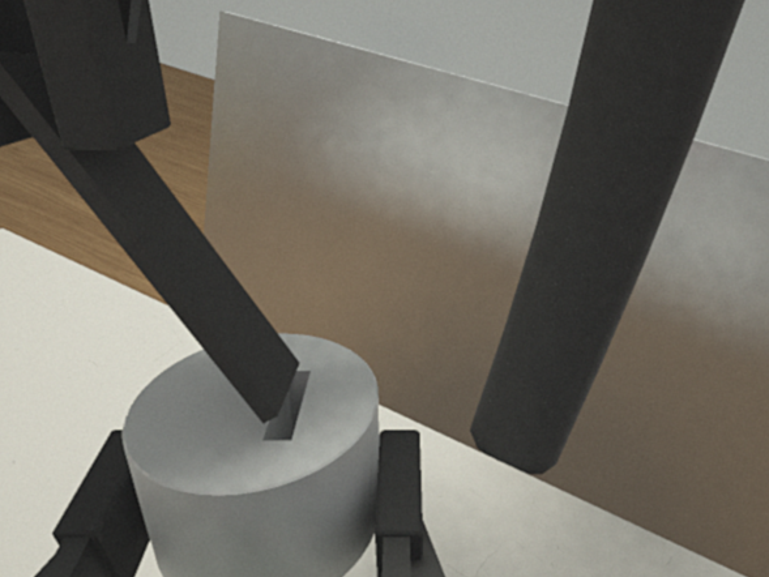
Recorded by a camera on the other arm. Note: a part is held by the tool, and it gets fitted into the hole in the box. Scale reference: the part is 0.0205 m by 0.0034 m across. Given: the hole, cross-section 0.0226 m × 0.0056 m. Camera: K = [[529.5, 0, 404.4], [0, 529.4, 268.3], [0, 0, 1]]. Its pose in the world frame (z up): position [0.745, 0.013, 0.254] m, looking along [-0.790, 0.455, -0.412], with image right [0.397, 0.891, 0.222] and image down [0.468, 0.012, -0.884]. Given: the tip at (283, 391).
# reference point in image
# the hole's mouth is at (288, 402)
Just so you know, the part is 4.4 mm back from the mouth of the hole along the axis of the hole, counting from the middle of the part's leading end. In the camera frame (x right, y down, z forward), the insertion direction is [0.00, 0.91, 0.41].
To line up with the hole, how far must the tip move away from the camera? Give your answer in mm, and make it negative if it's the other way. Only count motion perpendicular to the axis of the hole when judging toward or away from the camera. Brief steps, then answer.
Tip at (283, 391), hole at (288, 402)
Gap along the axis ≈ 4.4 mm
Pushed straight in, it lands at (285, 408)
Its miss has a component of 5.4 px closer to the camera
Scale that way ≈ 3.0 px/mm
Offset = 5.4 / 3.0 = 1.8 mm
=> +1.8
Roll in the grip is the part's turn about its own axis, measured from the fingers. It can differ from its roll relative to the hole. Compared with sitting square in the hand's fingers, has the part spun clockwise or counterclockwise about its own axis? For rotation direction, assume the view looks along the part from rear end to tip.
Clockwise
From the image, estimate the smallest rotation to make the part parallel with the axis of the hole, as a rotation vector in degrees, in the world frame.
[-26, 18, 1]
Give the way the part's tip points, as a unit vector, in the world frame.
[0.39, 0.59, -0.71]
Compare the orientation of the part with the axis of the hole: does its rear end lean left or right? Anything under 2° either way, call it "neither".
Left
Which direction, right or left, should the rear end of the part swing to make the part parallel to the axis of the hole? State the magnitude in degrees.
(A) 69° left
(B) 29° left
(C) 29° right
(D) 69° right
C
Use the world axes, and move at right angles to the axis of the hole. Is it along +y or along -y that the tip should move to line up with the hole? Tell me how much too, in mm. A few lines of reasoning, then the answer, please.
Move right ≈ 0.8 mm, along [0.14, 0.97, 0.21]
Move farther from the camera ≈ 1.8 mm, along [-0.99, 0.16, -0.07]
y: 0.8 × 0.97 + 1.8 × 0.16 = 1.1 mm
=> 1.1 mm +y
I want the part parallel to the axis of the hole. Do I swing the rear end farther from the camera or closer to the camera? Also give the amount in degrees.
16° closer
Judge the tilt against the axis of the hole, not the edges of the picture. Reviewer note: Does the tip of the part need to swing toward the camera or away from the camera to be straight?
The tip needs to swing 16° away from the camera.
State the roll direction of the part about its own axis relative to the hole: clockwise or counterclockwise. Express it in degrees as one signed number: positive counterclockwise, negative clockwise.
+1
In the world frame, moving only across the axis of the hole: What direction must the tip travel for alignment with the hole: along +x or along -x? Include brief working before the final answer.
Move right ≈ 0.8 mm, along [0.14, 0.97, 0.21]
Move farther from the camera ≈ 1.8 mm, along [-0.99, 0.16, -0.07]
x: 0.8 × 0.14 + 1.8 × -0.99 = -1.7 mm
=> -x
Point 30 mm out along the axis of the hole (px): (274, 273)
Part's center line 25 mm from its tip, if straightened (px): (270, 281)
